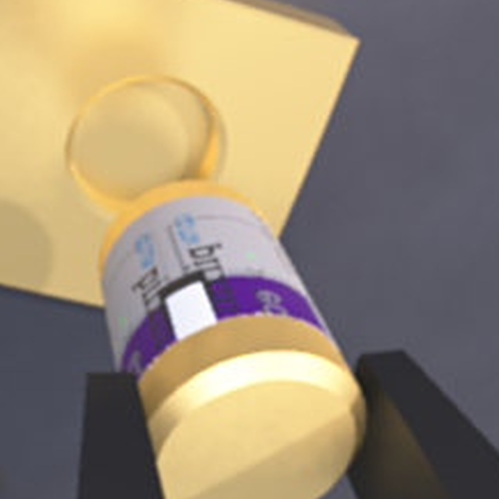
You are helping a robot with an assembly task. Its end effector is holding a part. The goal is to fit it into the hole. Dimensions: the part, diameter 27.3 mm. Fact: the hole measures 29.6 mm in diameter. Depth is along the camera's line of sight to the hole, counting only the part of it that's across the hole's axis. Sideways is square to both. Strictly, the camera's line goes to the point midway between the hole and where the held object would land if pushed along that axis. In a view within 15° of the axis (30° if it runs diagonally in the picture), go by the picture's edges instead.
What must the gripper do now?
It's lined up and straight, so guide it straight in.
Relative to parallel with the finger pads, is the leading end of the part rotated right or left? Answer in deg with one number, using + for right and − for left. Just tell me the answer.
0
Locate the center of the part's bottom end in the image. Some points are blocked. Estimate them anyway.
(183, 253)
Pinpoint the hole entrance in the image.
(146, 153)
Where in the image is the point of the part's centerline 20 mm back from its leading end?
(210, 325)
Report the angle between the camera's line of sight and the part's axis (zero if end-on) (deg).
32
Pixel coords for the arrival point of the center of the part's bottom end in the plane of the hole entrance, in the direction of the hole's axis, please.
(144, 151)
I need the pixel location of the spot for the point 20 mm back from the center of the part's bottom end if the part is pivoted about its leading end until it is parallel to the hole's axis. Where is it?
(210, 326)
